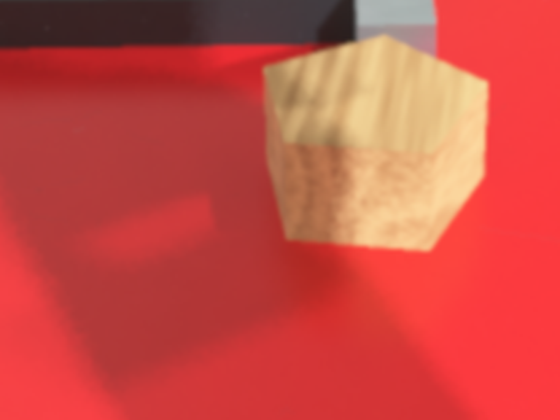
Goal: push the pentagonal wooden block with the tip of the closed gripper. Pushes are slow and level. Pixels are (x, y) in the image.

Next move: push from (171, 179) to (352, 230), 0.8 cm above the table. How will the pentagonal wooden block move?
It slides, and turns counterclockwise by about 40° (seen from above).

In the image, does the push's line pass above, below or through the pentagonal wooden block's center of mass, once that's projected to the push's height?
Below it

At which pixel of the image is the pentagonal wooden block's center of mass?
(370, 142)
